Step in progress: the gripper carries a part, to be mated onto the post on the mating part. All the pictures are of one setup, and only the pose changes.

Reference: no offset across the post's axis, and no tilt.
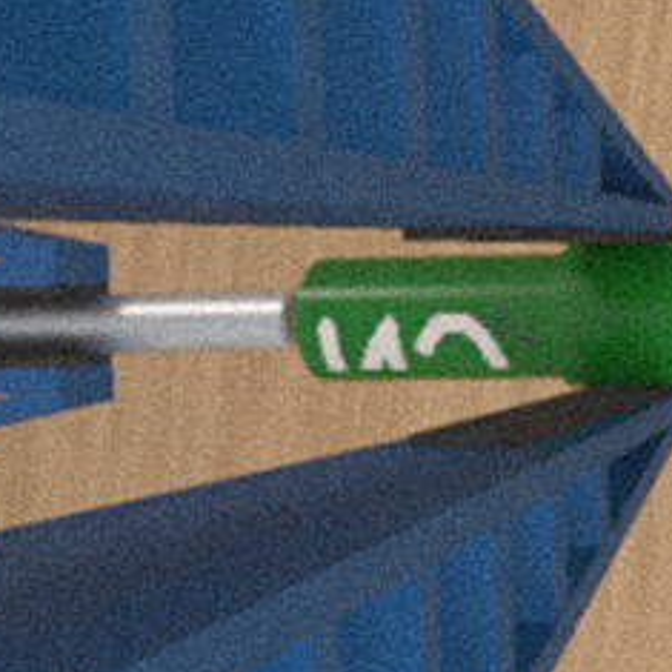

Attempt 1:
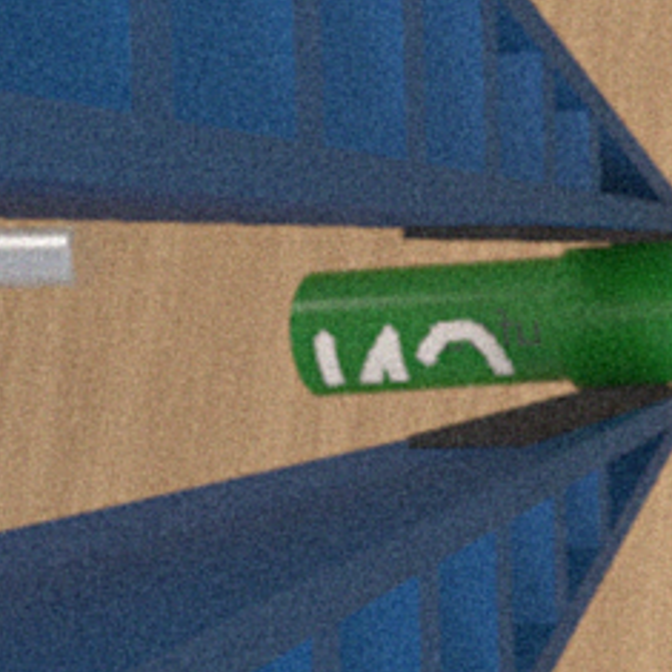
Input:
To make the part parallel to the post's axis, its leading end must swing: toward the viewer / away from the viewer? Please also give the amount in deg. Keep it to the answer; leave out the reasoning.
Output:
1.1° away
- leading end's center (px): (314, 334)
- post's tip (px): (86, 255)
